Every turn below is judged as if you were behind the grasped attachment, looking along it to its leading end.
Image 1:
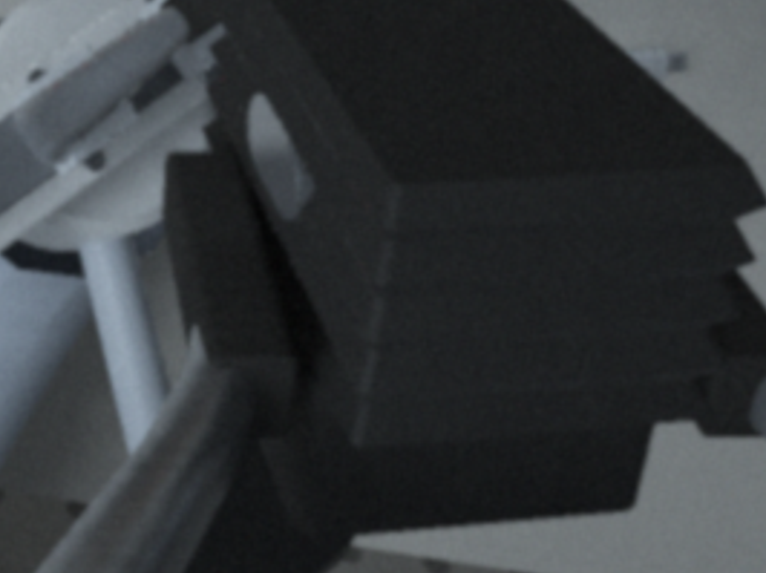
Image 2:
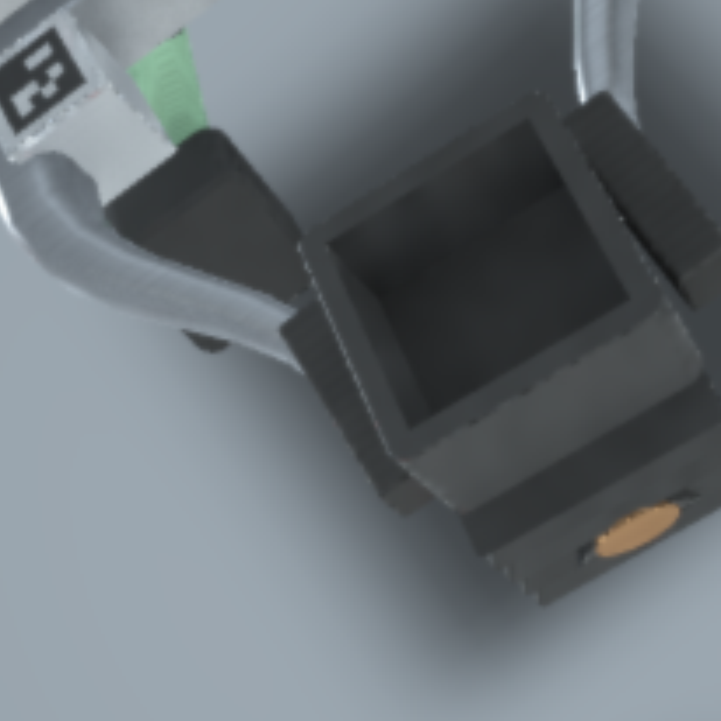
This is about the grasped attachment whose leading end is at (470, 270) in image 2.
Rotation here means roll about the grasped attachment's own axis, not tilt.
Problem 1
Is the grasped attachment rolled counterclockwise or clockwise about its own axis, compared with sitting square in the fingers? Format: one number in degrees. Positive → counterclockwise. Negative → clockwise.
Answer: 6.7
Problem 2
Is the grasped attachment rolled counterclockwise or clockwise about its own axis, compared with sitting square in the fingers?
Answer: Counterclockwise
